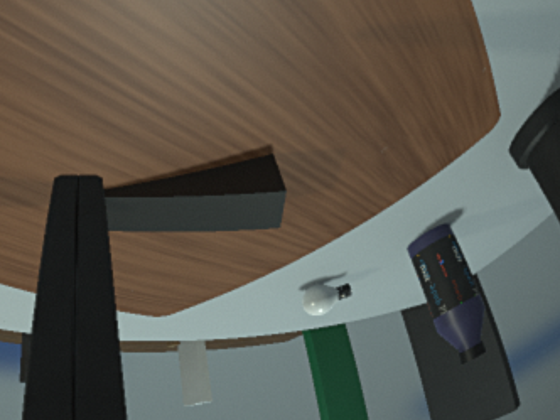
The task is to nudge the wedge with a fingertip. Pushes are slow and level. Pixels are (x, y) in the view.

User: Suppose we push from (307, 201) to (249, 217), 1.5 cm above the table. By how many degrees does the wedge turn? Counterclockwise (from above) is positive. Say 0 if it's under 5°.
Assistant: -14
